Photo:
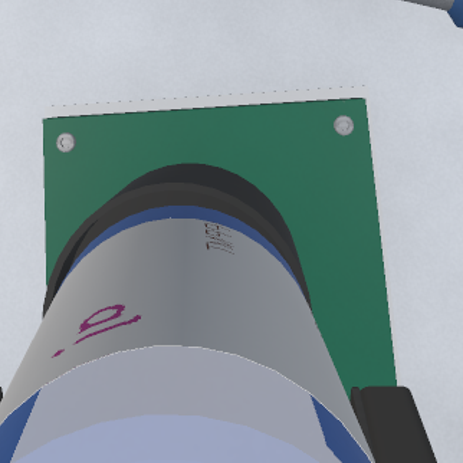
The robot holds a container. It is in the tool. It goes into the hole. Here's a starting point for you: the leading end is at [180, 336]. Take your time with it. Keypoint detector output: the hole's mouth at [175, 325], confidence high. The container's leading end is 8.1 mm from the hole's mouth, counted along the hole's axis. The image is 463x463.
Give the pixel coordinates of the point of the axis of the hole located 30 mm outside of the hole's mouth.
[153, 399]

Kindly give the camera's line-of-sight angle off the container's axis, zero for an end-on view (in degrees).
22°

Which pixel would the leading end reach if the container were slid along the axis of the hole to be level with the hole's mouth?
[184, 320]

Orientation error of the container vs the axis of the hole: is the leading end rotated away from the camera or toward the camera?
toward

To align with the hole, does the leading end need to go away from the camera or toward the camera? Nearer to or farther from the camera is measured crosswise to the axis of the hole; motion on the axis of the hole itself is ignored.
away

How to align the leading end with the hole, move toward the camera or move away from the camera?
away

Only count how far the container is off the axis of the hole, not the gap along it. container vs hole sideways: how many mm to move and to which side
1.2 mm, left

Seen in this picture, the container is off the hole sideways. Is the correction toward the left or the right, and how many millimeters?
Toward the left, 1.2 mm

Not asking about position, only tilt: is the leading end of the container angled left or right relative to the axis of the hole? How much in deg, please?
left, 6°

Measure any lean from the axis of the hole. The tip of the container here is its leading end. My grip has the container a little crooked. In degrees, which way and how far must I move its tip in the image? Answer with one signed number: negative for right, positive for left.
-6°
